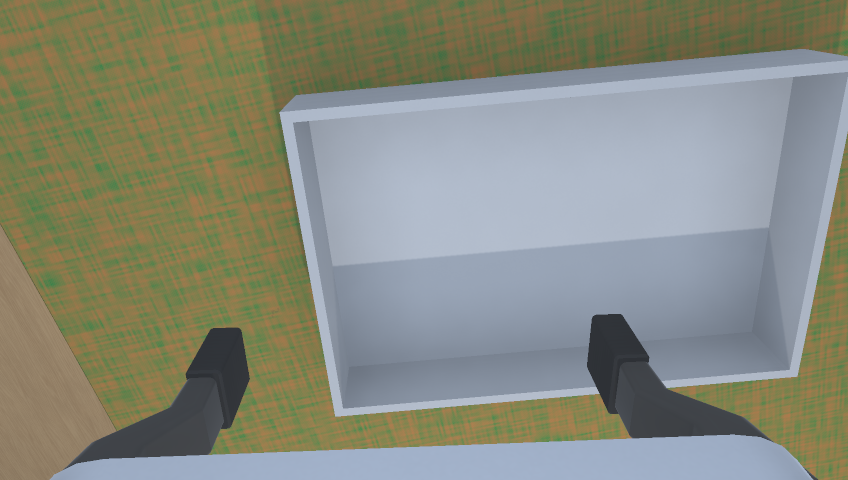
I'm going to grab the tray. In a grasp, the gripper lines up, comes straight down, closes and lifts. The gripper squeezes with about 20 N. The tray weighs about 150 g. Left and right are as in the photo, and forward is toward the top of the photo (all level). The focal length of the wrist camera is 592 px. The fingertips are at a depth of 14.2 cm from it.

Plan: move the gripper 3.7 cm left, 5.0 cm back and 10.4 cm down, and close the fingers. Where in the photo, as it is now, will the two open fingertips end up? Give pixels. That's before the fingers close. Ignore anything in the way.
[234, 313] and [424, 306]

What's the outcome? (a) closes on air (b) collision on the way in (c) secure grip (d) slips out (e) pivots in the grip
c

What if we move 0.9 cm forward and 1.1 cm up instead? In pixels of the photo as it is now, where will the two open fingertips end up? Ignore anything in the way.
[229, 348] and [607, 334]

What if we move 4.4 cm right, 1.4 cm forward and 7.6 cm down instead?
[423, 193] and [656, 185]
